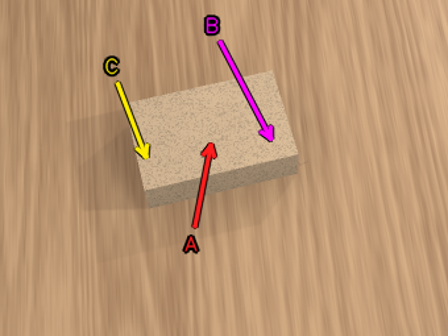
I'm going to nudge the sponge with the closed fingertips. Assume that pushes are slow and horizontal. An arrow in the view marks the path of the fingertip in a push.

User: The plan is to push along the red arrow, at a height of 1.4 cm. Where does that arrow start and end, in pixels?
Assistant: From (195, 226) to (210, 145)

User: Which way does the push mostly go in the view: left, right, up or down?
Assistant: up

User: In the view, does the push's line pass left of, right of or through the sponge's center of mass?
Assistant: Through it

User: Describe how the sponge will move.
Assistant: It slides along with almost no turn.
